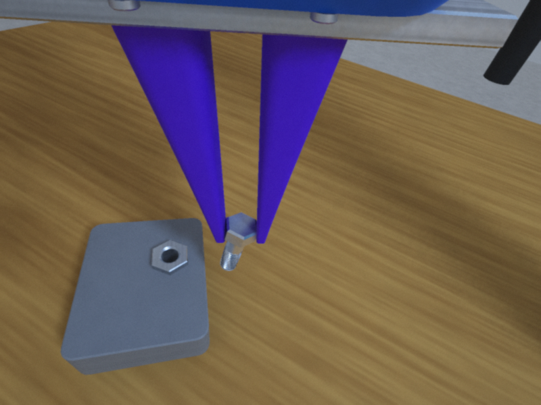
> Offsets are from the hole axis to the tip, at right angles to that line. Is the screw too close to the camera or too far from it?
Too close
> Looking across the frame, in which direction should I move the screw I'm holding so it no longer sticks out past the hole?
To the left.
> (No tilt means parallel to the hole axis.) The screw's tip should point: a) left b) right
b
